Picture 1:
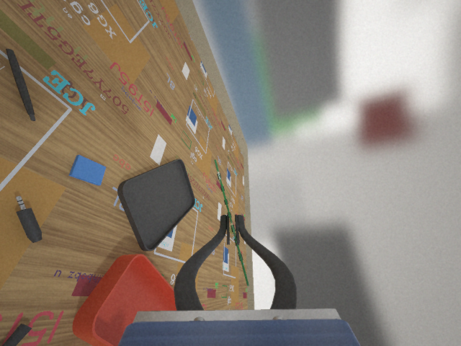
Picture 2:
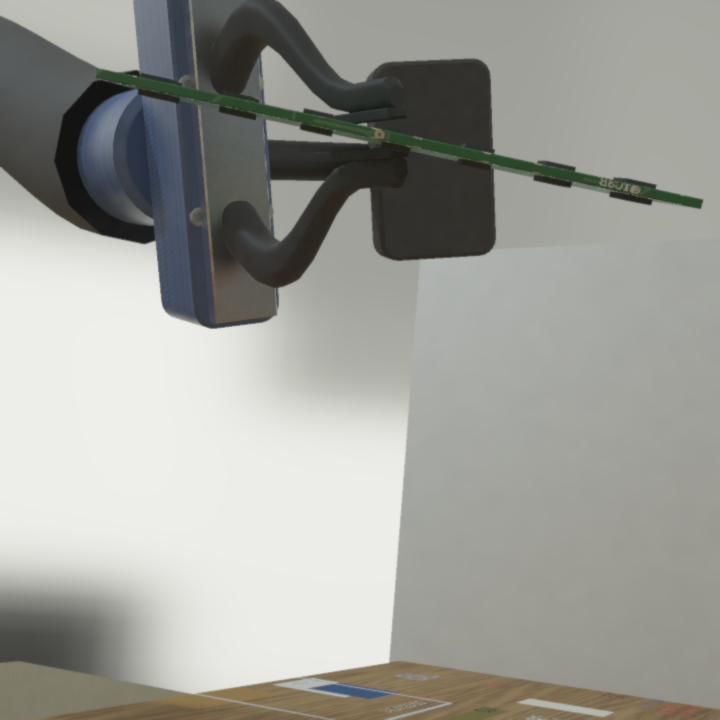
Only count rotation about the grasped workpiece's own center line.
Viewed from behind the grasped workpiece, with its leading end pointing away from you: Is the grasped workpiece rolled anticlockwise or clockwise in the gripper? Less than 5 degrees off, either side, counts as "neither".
anticlockwise
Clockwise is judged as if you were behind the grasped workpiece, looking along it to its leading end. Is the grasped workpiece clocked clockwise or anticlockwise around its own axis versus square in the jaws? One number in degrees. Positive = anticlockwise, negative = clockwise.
15
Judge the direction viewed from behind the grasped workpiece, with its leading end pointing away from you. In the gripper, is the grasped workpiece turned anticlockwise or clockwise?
anticlockwise
